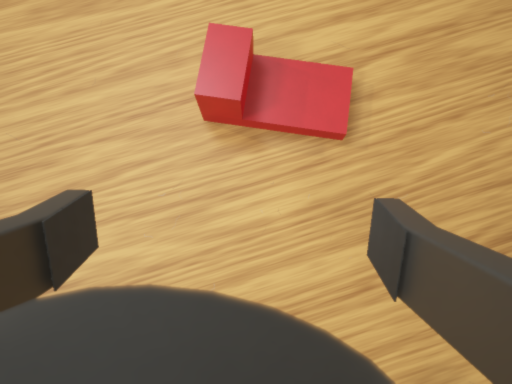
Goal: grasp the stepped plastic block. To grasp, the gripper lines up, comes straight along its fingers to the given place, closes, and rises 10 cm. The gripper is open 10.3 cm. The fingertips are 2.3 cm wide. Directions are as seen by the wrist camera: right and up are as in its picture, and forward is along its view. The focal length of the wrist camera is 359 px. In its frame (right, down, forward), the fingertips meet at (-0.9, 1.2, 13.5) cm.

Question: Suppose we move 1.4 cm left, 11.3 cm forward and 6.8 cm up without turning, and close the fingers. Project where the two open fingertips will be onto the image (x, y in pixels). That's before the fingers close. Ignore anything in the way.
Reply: (148, 107) and (297, 111)

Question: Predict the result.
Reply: It's held firmly, and lifts cleanly.

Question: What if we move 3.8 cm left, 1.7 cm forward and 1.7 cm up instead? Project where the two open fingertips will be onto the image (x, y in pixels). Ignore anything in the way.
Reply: (23, 175) and (266, 182)

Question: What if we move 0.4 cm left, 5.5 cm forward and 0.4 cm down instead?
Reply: (134, 218) and (330, 223)
